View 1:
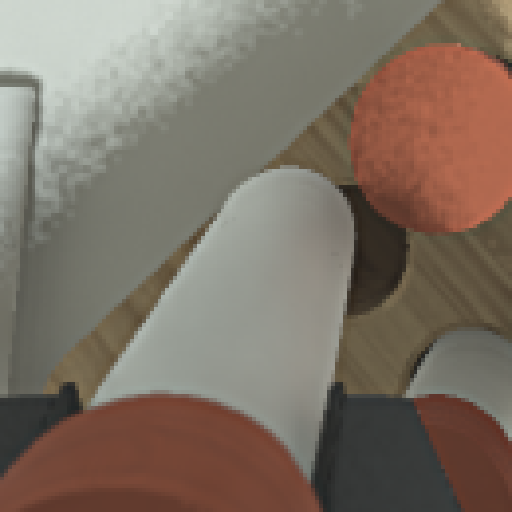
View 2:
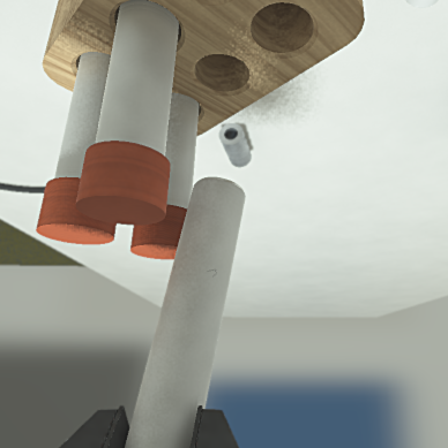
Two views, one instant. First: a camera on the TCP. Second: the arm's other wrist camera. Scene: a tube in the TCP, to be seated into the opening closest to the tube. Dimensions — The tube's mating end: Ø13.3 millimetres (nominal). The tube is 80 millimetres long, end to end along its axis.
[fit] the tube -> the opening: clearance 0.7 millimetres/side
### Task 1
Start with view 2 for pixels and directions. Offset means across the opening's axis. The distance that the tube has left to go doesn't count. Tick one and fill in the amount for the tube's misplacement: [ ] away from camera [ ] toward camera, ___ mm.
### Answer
Away from camera, 5 mm
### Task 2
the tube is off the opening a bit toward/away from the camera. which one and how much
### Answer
away, 5 mm
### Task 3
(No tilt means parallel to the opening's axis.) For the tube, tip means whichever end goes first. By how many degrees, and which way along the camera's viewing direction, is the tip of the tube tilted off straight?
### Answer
4.0° away from the camera
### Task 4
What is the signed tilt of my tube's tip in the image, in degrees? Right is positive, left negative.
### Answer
8.8°
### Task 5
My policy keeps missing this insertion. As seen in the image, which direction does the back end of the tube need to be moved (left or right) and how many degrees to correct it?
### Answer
Right, 8.8 degrees
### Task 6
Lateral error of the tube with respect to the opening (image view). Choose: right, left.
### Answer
Right
